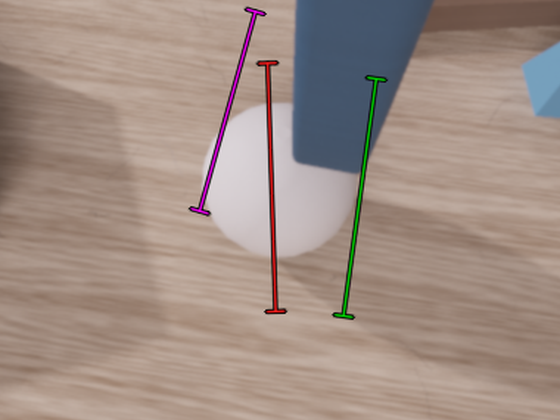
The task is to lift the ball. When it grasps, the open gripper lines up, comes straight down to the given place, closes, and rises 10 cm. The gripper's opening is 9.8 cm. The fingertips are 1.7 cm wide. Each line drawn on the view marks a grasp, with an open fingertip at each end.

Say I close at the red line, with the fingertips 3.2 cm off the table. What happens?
It's held firmly, and lifts cleanly.
